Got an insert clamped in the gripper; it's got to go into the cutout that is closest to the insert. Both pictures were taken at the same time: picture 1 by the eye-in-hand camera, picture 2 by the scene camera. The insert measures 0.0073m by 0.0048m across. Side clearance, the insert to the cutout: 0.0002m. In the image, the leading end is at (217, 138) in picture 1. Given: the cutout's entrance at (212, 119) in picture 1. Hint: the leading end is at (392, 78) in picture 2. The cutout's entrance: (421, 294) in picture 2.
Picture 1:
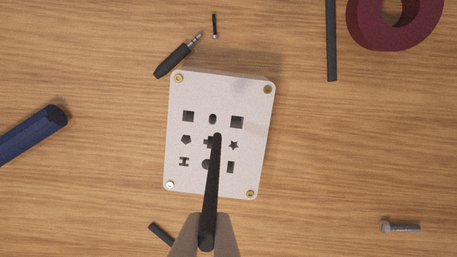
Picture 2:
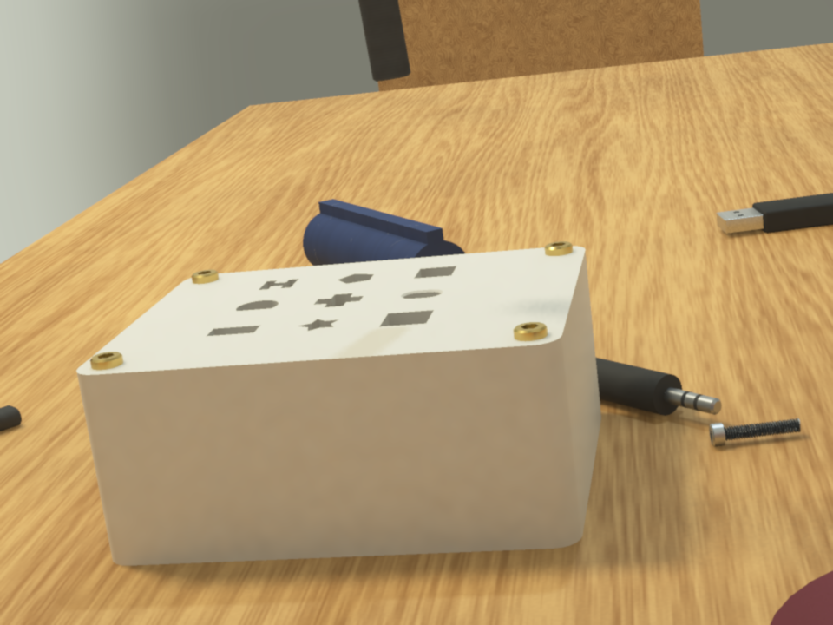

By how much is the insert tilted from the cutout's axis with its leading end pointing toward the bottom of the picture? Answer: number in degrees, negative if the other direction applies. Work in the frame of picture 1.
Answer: -3
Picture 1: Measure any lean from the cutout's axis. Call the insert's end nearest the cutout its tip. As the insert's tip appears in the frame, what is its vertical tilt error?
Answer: Tip tilted up
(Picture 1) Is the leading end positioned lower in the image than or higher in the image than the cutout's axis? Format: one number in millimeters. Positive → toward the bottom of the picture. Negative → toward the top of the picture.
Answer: 0.1
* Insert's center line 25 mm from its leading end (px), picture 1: (215, 156)
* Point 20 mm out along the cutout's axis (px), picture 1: (211, 126)
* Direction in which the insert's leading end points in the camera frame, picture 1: [0.01, -0.33, 0.94]
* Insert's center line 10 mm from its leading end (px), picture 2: (382, 25)
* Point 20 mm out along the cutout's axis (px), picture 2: (409, 195)
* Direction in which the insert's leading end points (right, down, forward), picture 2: [0.18, 0.95, 0.25]
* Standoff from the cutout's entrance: 43.5 mm
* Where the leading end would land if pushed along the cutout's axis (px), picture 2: (420, 300)
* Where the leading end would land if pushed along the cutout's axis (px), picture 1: (219, 119)
